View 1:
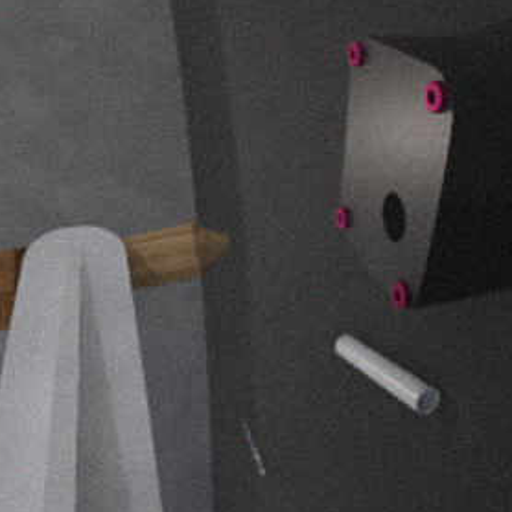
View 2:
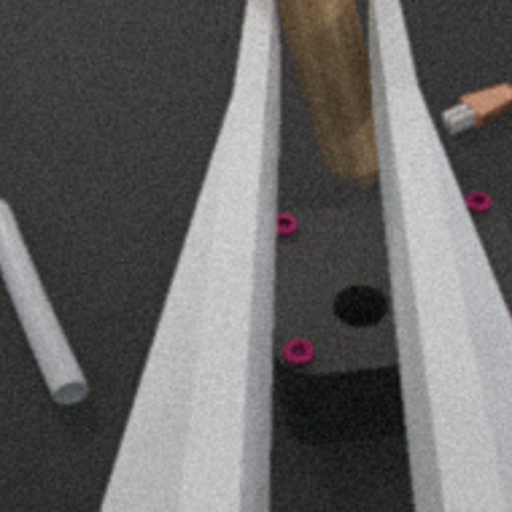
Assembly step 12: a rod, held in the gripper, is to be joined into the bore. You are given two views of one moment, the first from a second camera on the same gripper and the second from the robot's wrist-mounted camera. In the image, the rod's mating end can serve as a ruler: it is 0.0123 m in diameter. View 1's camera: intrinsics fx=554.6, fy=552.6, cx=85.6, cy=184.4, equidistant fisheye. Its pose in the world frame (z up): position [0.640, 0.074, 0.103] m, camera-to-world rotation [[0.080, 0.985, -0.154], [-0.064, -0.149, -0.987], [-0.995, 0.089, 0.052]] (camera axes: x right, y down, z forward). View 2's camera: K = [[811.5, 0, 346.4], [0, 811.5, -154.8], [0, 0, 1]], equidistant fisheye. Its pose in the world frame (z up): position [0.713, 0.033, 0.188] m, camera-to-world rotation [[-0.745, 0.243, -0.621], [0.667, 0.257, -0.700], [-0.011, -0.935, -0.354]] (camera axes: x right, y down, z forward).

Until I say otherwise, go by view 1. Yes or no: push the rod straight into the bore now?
No. Tilt the rod's rear end 7° toward the top of the picture and 9° toward the viewer, pivoting on its tip. Move the rod 1.4 mm toward the top of the picture and 3.1 mm away from the viewer. Then slide it straight in.
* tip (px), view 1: (228, 242)
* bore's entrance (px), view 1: (393, 217)
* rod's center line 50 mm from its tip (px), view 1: (19, 286)
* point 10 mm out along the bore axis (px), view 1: (358, 221)
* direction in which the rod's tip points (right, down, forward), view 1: [0.95, -0.23, -0.19]
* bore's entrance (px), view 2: (360, 305)
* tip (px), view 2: (365, 183)
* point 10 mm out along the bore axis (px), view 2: (360, 279)
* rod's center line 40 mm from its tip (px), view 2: (316, 5)
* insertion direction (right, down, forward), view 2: [0.01, 0.94, 0.35]
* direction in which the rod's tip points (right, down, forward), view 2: [0.21, 0.93, 0.31]
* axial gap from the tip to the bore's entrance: 43.8 mm
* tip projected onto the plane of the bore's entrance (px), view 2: (364, 316)
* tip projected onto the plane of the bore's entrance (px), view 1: (400, 222)
